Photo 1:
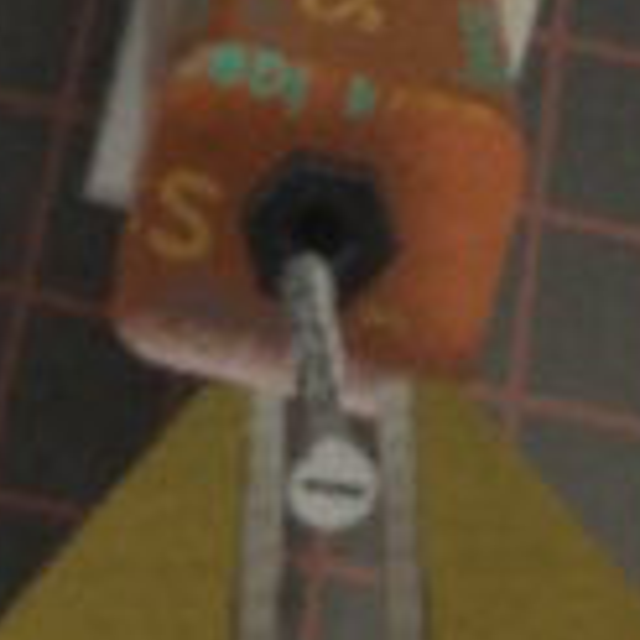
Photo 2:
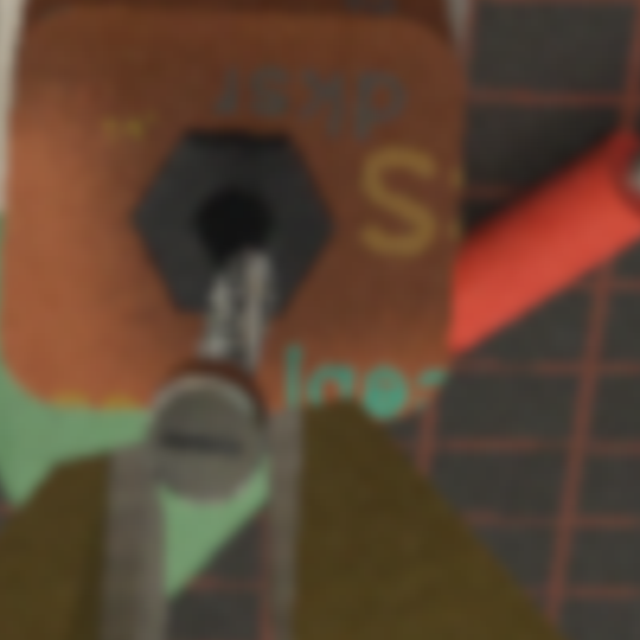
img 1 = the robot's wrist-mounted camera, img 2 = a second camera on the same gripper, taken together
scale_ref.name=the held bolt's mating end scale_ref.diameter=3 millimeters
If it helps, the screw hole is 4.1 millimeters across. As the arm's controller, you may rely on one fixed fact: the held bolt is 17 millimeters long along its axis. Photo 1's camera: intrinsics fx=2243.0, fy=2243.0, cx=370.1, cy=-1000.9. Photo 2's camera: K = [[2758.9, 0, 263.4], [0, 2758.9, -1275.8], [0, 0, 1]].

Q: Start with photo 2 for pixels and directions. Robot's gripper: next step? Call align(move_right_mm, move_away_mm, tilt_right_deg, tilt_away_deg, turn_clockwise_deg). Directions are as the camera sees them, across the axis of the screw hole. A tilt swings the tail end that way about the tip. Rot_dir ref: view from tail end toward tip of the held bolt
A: align(-0.8, -0.1, 8, 7, 0)

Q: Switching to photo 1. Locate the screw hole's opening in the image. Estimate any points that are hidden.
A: (318, 238)

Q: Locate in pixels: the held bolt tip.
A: (305, 276)

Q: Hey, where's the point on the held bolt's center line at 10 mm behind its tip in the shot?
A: (321, 394)

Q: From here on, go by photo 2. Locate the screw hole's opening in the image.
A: (233, 231)

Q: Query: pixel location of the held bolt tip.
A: (249, 281)

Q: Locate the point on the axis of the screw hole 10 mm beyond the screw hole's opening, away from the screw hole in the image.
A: (234, 340)

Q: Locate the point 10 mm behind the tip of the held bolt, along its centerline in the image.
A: (223, 372)

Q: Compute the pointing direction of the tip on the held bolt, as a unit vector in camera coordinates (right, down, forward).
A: [0.12, 0.11, 0.99]

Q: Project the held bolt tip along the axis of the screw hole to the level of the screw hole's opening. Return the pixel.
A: (248, 231)

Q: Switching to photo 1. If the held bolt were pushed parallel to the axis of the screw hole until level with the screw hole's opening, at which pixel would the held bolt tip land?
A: (306, 235)
